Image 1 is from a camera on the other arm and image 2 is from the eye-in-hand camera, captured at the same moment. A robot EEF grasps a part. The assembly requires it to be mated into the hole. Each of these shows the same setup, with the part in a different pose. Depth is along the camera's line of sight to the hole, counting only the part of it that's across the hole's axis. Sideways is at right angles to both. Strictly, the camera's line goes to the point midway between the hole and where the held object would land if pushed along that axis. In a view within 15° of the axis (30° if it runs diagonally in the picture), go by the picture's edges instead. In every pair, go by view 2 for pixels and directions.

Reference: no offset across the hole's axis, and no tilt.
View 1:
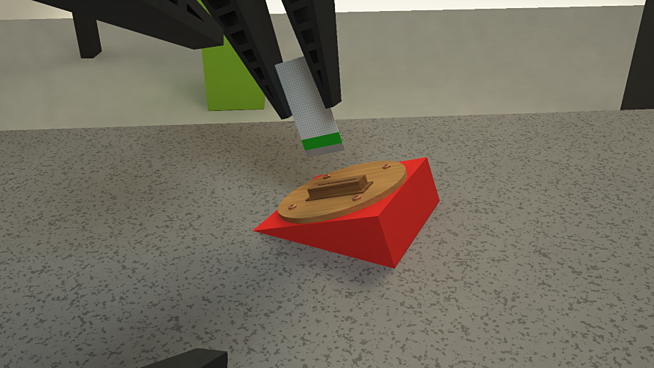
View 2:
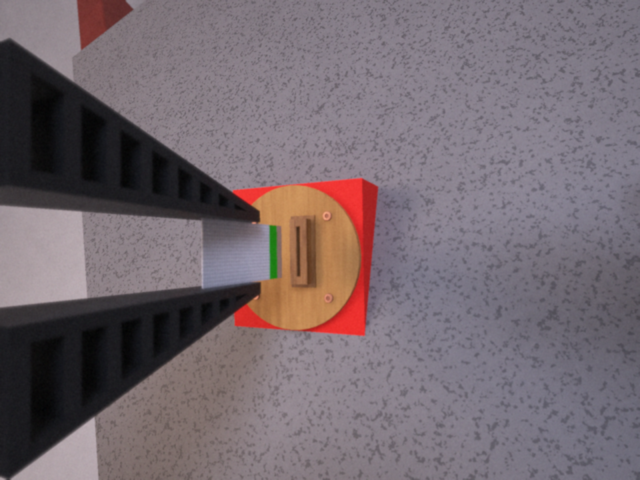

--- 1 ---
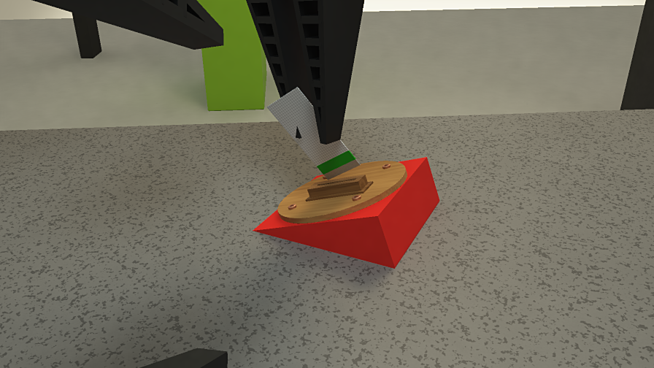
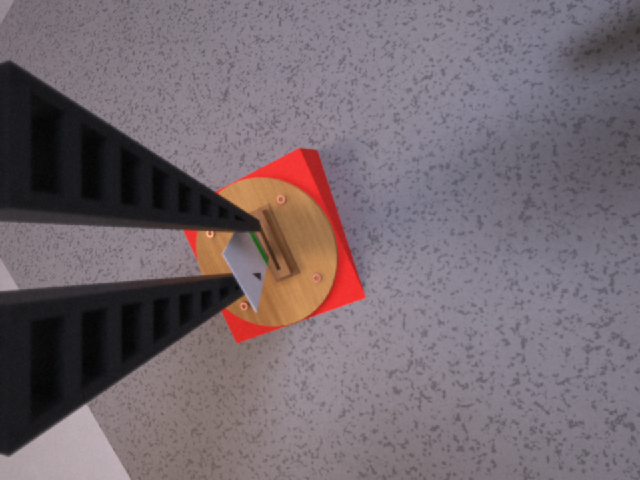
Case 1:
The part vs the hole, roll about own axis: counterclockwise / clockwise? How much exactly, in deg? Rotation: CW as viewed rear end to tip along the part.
2° clockwise
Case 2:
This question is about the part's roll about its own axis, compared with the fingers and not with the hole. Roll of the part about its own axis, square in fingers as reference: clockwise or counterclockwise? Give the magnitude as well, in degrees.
24° counterclockwise
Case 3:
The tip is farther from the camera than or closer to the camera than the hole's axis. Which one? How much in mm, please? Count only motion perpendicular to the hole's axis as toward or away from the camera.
0.9 mm farther
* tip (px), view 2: [256, 236]
